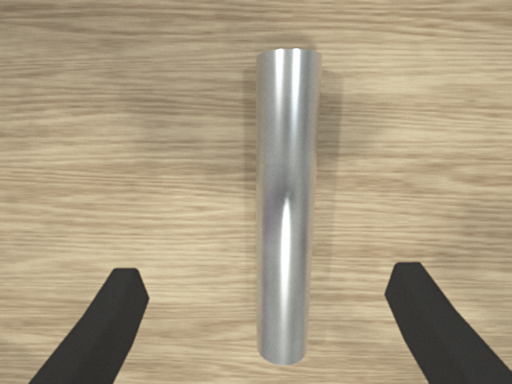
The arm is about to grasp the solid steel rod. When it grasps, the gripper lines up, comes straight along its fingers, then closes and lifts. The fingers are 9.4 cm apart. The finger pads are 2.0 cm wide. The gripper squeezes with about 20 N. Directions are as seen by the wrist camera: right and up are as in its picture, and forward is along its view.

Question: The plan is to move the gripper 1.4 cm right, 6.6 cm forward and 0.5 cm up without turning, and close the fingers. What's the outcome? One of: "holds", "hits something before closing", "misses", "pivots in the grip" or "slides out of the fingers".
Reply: slides out of the fingers

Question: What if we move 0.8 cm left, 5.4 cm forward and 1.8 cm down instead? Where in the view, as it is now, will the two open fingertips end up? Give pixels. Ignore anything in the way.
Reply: (167, 284) and (331, 281)

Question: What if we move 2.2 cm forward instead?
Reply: (162, 269) and (366, 265)

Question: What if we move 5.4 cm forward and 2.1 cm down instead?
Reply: (180, 290) and (344, 287)
